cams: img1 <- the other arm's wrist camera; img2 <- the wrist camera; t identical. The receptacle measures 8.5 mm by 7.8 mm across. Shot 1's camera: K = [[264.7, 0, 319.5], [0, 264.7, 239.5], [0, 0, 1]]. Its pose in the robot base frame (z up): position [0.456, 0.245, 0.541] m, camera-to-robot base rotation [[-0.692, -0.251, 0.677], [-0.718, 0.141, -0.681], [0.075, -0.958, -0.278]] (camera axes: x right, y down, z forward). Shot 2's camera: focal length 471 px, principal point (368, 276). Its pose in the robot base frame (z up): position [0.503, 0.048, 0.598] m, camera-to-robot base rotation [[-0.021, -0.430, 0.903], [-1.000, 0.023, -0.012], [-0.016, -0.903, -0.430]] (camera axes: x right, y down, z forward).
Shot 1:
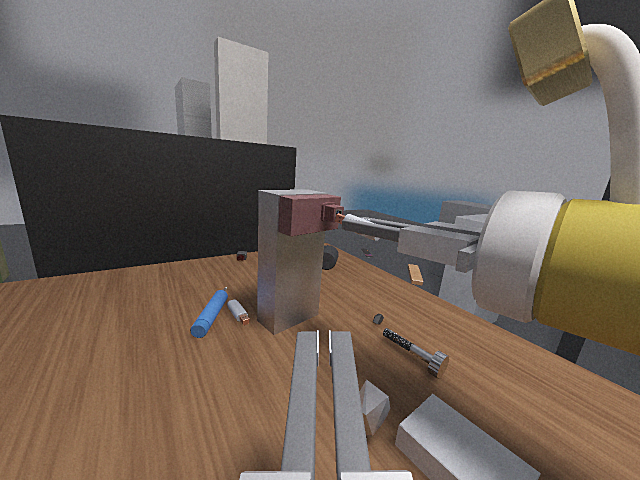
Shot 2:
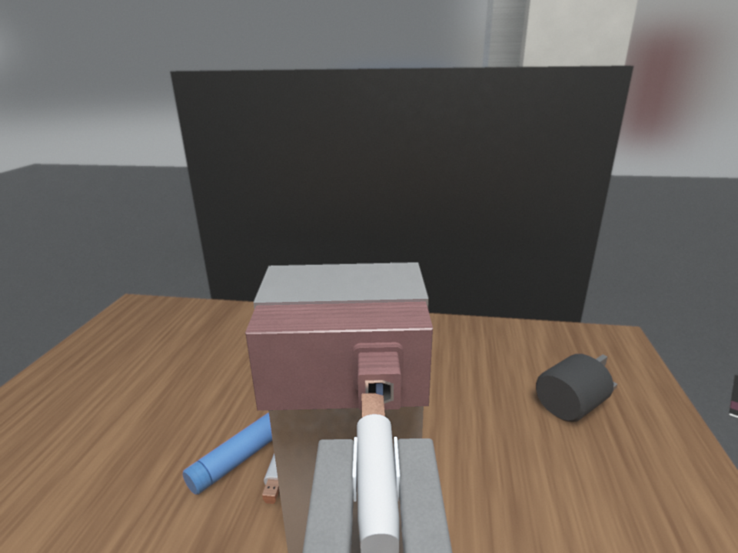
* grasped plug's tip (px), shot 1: (337, 217)
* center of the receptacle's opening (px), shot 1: (338, 214)
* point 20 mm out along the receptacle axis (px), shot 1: (353, 218)
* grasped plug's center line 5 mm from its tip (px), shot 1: (341, 218)
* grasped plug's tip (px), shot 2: (372, 401)
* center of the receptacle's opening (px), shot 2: (379, 392)
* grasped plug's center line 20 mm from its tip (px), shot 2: (374, 450)
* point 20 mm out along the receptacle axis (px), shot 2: (382, 434)
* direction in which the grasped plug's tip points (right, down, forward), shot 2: [-0.03, -0.52, 0.85]
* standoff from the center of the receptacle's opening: 0.0016 m
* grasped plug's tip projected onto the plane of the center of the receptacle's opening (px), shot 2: (372, 398)
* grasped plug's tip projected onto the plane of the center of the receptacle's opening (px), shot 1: (336, 217)
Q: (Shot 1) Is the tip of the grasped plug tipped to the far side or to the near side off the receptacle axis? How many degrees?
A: 2.0° to the near side
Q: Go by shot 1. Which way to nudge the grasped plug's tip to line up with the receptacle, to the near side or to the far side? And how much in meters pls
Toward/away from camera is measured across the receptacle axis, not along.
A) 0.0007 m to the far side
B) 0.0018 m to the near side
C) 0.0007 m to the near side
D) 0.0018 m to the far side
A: D
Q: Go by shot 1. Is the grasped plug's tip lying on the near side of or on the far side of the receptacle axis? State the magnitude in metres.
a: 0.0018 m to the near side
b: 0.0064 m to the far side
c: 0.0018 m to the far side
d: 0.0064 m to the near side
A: a
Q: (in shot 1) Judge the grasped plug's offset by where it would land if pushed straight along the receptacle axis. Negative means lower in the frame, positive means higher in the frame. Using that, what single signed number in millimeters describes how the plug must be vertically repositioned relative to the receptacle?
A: +3.0 mm
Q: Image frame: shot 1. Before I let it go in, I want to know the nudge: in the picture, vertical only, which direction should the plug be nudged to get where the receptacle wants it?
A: Up
